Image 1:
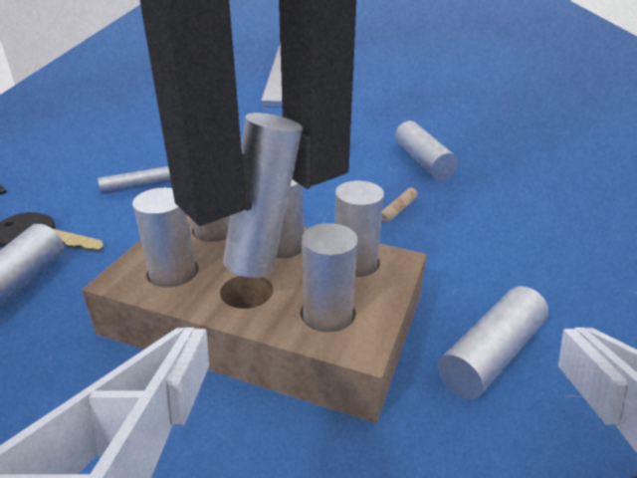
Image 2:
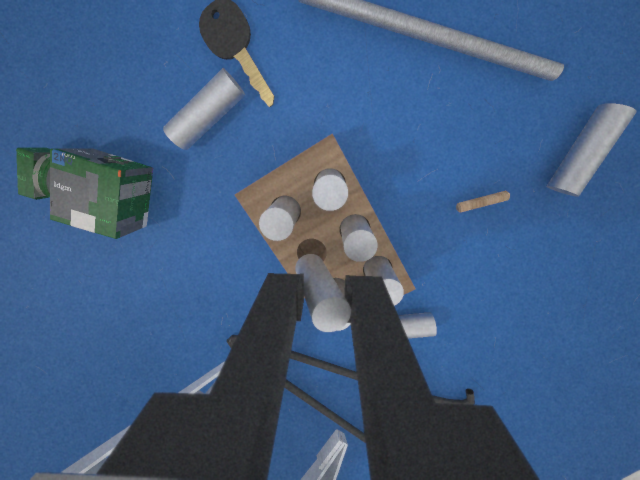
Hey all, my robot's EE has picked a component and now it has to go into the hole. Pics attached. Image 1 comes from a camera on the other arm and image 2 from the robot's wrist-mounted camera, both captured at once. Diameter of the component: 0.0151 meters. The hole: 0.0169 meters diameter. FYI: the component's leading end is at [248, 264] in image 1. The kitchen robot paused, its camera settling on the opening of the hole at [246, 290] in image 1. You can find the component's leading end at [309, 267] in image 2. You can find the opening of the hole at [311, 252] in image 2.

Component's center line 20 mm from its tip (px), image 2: [318, 285]
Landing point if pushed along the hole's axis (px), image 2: [311, 258]
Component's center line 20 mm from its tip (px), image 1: [259, 203]
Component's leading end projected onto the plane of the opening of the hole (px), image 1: [251, 296]
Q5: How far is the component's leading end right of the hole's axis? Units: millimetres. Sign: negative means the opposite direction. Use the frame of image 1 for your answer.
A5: 1.3
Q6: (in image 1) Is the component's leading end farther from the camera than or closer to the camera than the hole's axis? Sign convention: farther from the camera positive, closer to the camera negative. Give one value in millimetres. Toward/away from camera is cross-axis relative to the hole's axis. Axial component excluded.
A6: -3.0
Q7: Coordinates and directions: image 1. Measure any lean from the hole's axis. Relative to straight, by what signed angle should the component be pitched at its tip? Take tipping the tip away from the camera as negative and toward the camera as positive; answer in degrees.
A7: -7°
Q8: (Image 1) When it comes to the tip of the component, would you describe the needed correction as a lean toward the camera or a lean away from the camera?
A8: Away
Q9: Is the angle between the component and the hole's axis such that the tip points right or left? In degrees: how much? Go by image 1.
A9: 13 deg left
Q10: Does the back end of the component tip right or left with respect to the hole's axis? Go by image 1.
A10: Right
